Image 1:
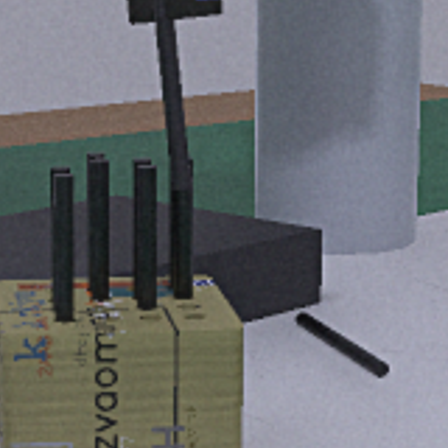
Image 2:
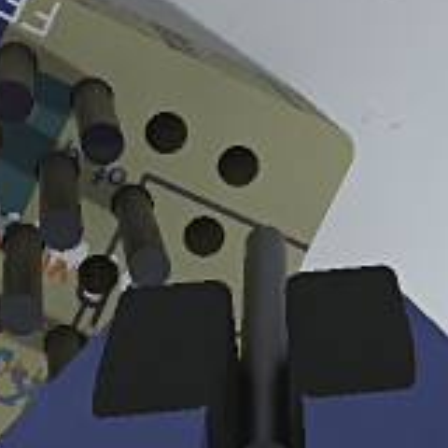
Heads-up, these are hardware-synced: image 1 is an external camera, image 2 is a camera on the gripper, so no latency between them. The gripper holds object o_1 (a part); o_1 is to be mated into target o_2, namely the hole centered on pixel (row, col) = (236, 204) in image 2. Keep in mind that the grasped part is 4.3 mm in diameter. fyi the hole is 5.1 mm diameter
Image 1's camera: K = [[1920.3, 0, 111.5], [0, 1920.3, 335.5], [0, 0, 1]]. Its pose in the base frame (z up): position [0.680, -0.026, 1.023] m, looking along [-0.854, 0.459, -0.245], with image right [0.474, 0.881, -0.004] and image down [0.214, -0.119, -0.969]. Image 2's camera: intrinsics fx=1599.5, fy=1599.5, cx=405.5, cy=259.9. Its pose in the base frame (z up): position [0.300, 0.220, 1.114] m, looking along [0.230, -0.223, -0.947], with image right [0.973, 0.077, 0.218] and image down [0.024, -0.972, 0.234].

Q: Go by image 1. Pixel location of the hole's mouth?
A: [151, 317]
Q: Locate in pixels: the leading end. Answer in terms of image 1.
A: [182, 189]
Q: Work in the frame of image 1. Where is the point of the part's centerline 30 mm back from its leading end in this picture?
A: [167, 50]
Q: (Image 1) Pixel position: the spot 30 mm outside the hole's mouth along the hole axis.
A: [151, 183]
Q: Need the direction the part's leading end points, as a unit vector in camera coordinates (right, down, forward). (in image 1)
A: [0.11, 0.98, 0.15]
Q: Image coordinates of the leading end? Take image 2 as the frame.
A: [265, 245]
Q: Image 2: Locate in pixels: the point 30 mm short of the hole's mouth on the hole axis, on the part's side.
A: [232, 299]
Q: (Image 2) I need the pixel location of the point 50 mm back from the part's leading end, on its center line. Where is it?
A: [265, 422]
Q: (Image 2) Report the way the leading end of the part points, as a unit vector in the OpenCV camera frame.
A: [-0.08, -0.28, 0.96]
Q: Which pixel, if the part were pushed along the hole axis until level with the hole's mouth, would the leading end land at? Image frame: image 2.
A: [233, 191]
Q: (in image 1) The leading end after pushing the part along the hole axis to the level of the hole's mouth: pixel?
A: [181, 317]
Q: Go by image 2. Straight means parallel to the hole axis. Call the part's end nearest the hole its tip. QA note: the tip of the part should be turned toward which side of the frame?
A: Left
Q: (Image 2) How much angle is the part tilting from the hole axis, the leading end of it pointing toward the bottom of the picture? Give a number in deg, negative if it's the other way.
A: -2
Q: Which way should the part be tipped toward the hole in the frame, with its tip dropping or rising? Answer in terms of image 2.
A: dropping
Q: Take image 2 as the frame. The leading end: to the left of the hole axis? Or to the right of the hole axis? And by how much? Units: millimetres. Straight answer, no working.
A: Right, 3.8 mm
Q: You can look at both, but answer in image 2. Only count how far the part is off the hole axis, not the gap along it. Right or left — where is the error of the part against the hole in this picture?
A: Right
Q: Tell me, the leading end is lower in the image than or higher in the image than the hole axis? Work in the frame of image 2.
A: Higher
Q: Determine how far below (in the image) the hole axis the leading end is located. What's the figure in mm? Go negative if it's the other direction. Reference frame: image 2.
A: -5.4
